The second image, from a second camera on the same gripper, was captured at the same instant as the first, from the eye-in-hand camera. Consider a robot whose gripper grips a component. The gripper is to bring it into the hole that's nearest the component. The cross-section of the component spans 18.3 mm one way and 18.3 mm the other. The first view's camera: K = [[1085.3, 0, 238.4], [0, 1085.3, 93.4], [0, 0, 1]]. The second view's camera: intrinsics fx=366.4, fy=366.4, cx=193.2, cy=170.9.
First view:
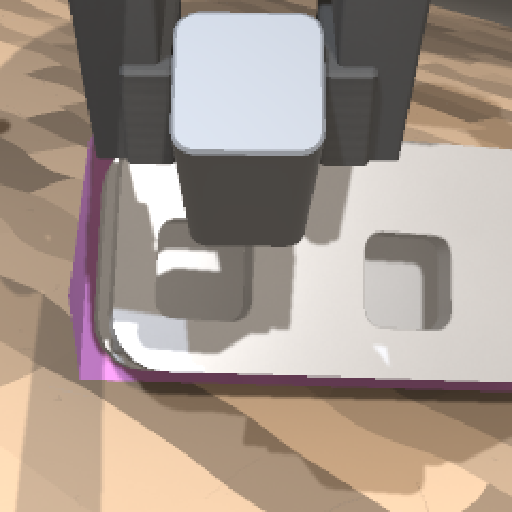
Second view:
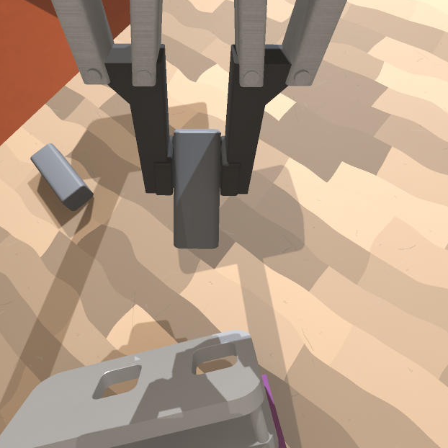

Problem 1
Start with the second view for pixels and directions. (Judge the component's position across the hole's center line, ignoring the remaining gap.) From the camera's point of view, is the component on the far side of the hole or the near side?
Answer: The near side

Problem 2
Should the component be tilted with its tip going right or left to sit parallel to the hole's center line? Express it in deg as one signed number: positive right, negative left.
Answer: 14.7

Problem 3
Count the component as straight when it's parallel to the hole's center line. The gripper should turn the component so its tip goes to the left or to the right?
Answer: So the tip goes to the right.

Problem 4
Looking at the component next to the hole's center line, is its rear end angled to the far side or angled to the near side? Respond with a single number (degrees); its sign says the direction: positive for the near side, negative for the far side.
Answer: 8.9
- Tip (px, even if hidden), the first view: (247, 190)
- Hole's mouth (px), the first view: (205, 269)
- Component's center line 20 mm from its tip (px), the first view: (247, 150)
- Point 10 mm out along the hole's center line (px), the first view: (217, 265)
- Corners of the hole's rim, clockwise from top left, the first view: (159, 217), (254, 223), (251, 321), (154, 317)
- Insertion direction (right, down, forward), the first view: [-0.26, 0.23, 0.94]
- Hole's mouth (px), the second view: (213, 357)
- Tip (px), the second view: (196, 240)
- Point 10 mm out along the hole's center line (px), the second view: (208, 336)
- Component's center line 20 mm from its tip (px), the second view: (196, 194)
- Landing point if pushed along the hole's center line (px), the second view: (229, 363)
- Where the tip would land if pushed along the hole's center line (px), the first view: (175, 229)
